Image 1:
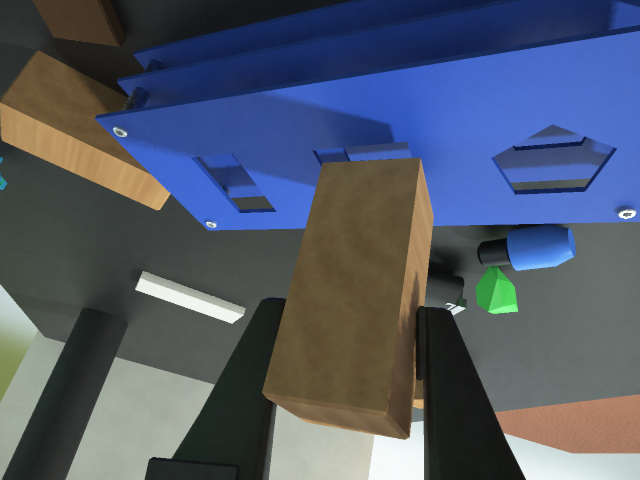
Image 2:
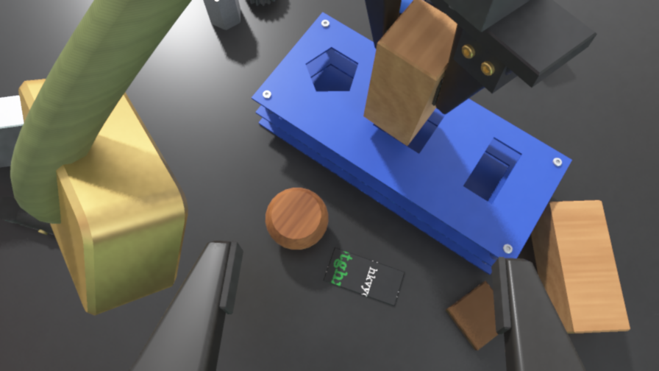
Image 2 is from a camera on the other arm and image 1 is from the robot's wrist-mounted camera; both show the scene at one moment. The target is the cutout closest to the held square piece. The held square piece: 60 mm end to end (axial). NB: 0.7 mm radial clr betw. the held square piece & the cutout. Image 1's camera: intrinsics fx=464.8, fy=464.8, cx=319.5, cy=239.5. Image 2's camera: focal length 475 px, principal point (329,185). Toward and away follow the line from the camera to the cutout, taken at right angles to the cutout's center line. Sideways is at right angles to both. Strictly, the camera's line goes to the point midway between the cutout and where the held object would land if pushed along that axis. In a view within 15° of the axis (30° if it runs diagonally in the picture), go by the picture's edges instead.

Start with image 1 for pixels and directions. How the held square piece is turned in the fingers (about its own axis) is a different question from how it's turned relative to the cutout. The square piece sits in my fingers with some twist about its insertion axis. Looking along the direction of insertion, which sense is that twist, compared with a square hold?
Counterclockwise
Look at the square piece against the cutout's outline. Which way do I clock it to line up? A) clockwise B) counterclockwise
B
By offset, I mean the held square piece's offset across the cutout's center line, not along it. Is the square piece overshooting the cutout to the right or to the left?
right
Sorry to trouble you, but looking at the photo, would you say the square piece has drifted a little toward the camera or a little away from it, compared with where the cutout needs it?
toward
